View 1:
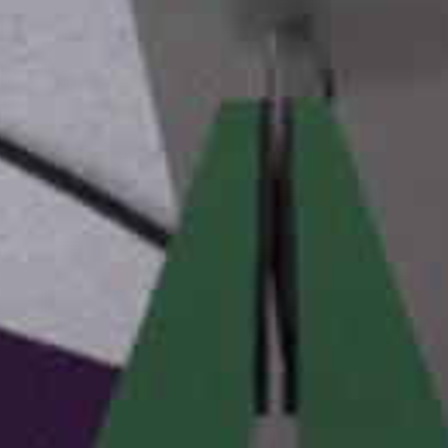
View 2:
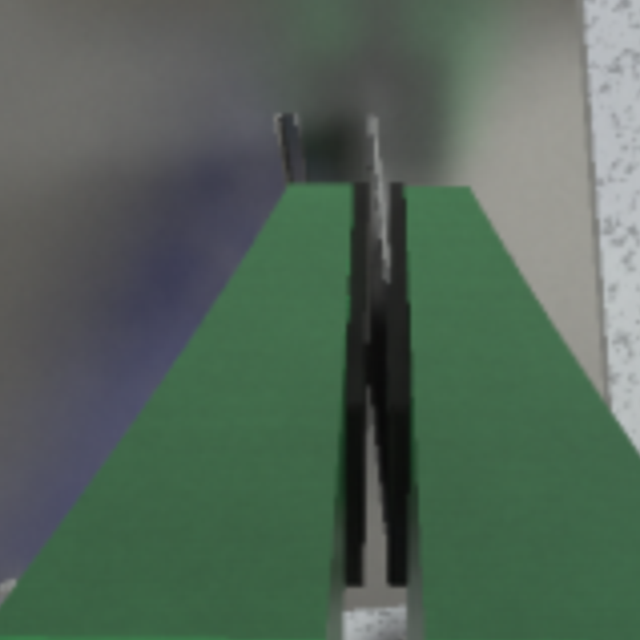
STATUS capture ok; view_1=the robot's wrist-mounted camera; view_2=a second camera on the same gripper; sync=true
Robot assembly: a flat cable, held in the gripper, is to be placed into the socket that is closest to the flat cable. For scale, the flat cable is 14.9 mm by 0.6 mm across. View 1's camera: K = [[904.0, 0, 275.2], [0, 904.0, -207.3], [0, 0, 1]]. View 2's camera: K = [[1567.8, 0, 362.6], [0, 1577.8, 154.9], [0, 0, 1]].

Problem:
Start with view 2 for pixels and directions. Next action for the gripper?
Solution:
Shift the flat cable 6.9 mm left and 1.6 mm to the far side. Then guide it straight in.
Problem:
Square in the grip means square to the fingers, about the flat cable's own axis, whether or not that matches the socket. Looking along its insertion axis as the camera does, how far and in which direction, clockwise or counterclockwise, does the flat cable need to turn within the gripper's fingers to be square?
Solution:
It needs to turn 5° clockwise in the fingers.
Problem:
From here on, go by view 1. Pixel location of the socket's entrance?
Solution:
(324, 60)
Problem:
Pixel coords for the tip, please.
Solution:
(275, 74)
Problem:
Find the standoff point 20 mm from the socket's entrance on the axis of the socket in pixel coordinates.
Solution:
(332, 167)
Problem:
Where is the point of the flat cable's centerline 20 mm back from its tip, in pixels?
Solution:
(275, 184)
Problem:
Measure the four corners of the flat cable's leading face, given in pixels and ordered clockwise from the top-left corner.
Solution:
(268, 31), (272, 31), (282, 115), (278, 115)
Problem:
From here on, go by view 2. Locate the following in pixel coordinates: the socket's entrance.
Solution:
(299, 200)
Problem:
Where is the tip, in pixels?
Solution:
(379, 195)
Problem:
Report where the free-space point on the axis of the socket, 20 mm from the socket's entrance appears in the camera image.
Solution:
(286, 316)
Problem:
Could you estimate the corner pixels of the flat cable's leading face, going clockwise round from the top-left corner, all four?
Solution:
(368, 116), (375, 116), (389, 270), (383, 271)
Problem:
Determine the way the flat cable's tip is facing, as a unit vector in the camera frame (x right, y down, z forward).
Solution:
[0.01, -0.41, 0.91]
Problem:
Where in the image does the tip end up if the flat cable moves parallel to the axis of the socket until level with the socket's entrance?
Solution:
(379, 188)
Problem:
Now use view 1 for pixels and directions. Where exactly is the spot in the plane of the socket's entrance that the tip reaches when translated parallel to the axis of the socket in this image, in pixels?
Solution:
(275, 67)
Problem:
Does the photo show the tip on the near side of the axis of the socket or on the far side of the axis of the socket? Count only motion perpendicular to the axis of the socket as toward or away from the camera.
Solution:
far side
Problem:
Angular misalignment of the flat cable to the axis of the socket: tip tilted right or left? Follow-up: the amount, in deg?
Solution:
0 deg
